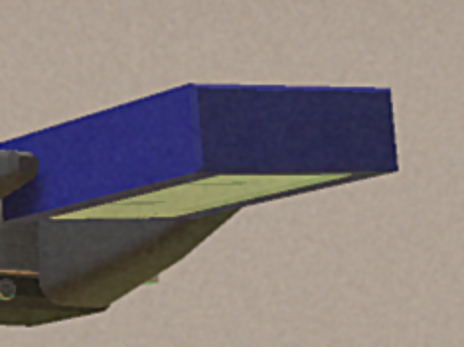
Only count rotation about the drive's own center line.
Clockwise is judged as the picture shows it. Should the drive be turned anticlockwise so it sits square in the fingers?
no
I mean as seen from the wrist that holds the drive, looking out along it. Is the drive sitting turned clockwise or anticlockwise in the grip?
clockwise
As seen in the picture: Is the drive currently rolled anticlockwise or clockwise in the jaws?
anticlockwise
